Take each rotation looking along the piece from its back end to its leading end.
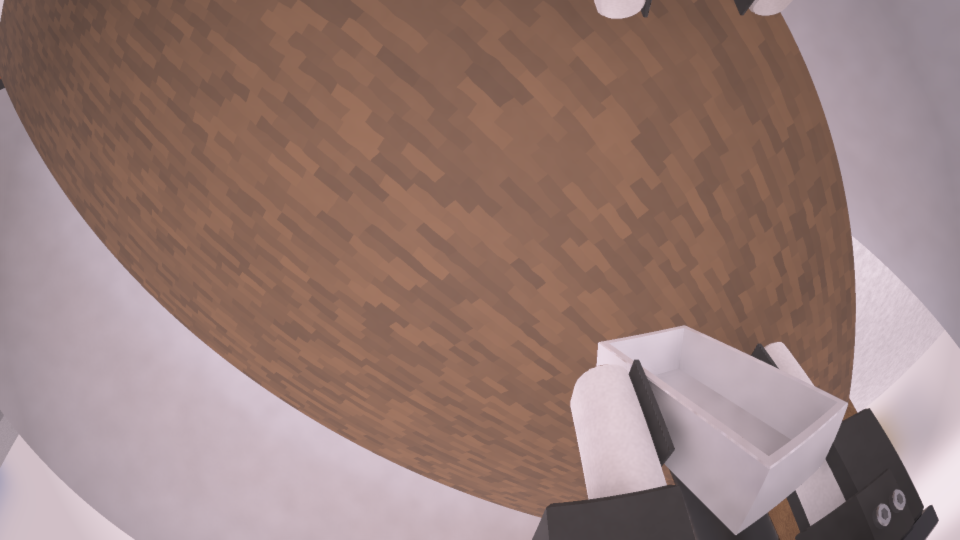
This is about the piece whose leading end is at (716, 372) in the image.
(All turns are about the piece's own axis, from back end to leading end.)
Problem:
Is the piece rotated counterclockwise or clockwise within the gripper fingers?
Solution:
Clockwise

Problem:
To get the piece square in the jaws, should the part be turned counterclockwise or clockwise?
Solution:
Counterclockwise
